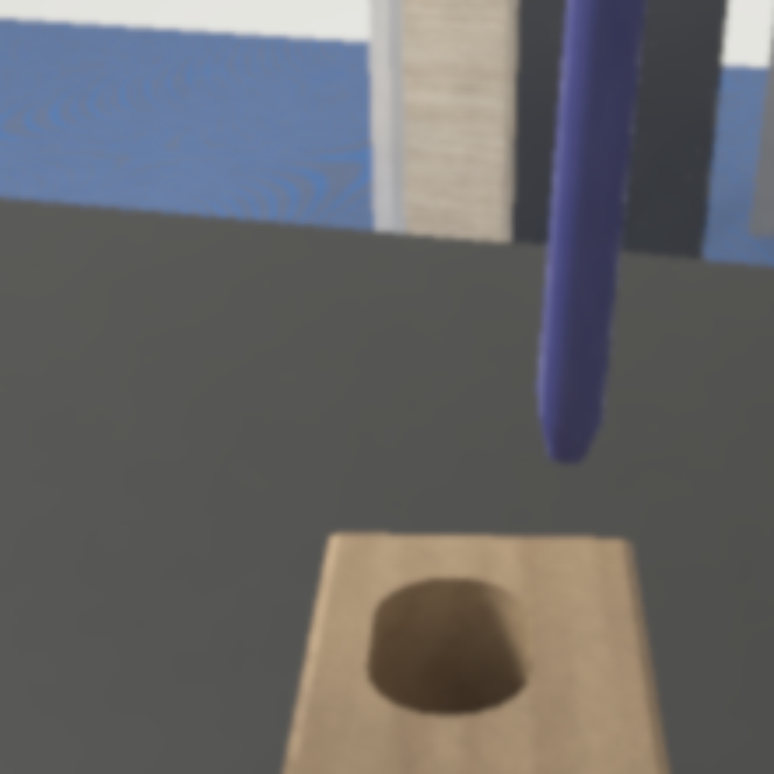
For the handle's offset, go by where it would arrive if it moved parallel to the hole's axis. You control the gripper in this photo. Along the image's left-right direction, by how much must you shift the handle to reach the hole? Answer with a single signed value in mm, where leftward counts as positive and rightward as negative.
+8.3 mm
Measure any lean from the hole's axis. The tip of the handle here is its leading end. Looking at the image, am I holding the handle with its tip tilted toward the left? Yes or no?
Yes
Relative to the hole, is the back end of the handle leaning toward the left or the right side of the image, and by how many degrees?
Toward the right side, 2 degrees
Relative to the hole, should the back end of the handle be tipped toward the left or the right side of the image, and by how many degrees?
Toward the left side, 2 degrees
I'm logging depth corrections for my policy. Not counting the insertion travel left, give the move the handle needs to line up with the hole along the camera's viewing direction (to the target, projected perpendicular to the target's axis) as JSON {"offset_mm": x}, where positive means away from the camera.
{"offset_mm": -24.5}
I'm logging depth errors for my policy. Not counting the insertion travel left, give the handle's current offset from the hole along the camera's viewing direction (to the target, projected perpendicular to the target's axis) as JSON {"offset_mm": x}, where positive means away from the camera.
{"offset_mm": 24.5}
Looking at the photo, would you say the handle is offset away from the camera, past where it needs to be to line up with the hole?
Yes
